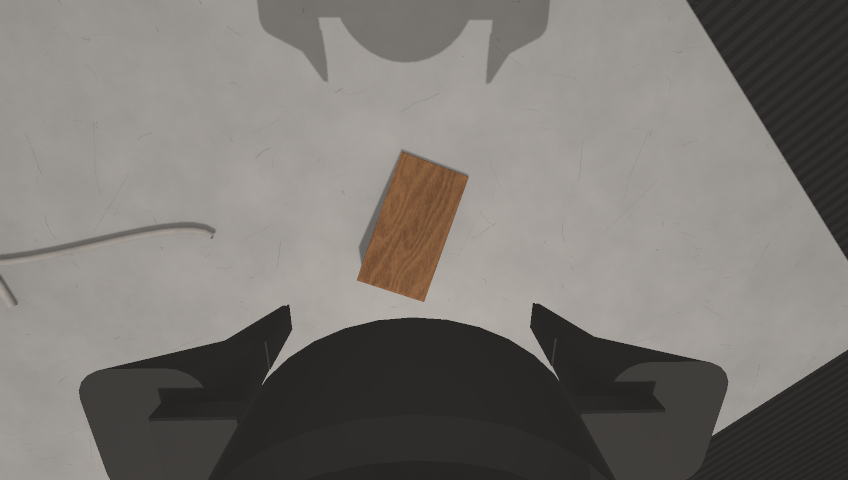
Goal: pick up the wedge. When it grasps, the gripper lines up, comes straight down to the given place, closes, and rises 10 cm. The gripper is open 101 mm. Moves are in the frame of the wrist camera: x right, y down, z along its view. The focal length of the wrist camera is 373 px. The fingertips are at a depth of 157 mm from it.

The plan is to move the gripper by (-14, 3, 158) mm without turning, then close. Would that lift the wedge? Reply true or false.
false
